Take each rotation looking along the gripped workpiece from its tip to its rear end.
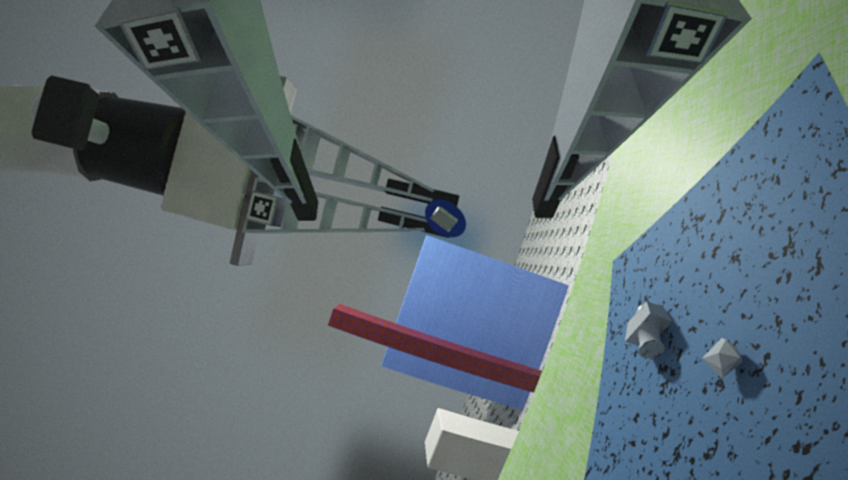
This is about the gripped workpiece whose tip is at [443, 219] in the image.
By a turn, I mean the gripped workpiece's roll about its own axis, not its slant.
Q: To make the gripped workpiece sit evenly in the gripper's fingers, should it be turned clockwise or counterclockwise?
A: Counterclockwise

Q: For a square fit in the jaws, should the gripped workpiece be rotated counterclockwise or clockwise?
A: Counterclockwise
